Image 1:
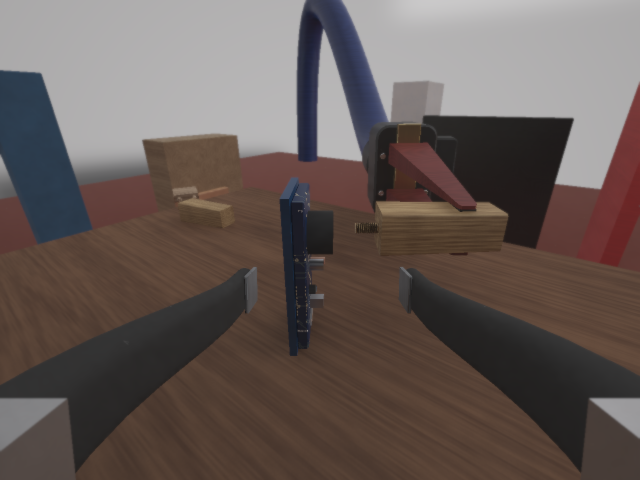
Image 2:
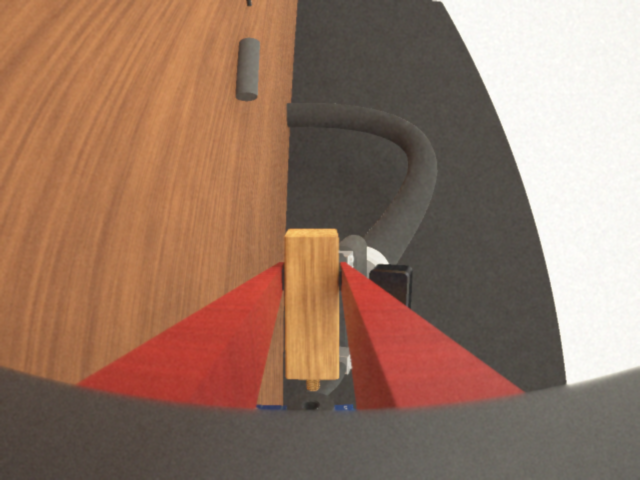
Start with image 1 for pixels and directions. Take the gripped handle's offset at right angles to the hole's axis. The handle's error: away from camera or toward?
Away from the camera.
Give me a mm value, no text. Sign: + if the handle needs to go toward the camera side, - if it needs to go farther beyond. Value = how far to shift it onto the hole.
1.6
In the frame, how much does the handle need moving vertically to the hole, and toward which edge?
2.3 mm, toward the bottom edge
